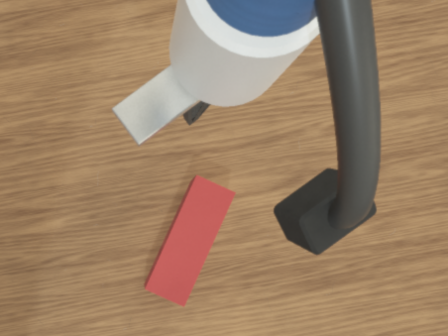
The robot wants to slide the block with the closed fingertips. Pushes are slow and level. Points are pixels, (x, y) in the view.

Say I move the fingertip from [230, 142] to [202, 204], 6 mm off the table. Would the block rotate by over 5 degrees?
No
